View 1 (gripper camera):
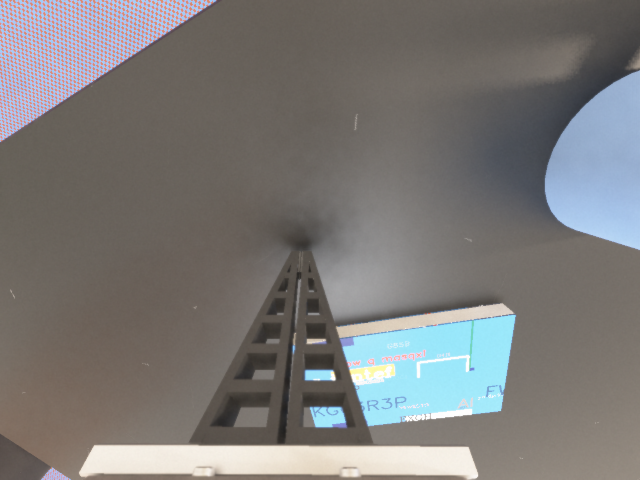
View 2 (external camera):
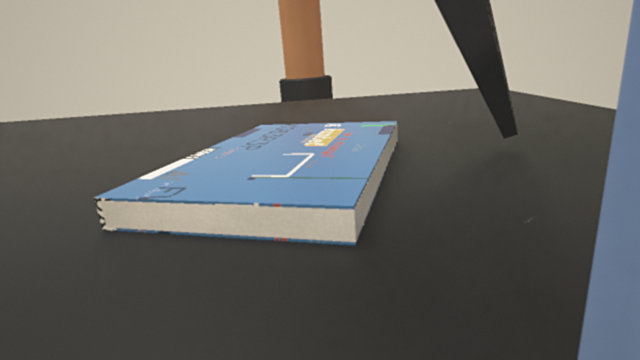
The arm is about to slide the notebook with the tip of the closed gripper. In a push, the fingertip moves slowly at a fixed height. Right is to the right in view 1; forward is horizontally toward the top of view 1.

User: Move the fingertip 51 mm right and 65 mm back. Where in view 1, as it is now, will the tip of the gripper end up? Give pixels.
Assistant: (384, 347)

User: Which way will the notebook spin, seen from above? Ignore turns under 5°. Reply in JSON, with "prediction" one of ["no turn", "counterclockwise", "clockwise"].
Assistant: {"prediction": "no turn"}
